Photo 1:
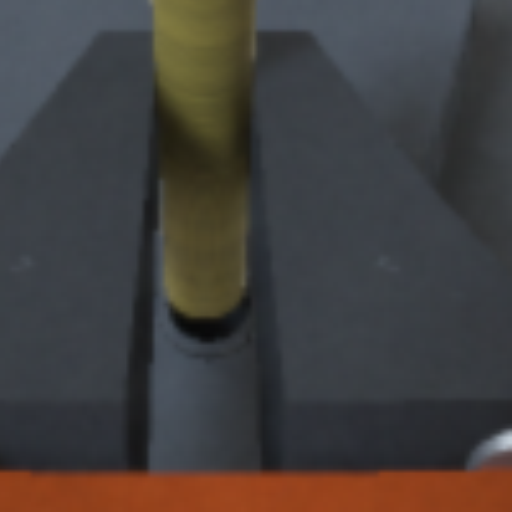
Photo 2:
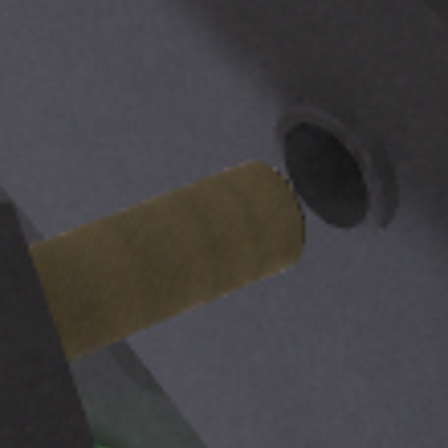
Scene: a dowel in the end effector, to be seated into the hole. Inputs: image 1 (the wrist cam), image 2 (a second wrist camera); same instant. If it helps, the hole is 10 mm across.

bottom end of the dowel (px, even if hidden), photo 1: [204, 287]
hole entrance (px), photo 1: [208, 303]
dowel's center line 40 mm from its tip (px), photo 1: [204, 78]
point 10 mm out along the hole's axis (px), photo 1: [201, 273]
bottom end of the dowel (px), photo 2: [277, 210]
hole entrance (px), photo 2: [324, 176]
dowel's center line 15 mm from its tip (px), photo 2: [125, 272]
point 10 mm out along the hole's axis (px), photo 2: [242, 232]
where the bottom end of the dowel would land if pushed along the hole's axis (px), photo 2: [326, 177]
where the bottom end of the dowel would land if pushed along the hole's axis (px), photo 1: [208, 304]
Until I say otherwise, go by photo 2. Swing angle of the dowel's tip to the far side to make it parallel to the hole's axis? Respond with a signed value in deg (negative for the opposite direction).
0.6
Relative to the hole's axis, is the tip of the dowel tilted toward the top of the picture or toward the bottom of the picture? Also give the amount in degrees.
down, 9.9°
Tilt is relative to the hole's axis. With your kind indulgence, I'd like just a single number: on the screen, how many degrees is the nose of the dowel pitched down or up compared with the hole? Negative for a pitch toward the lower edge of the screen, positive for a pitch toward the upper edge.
-9.9°
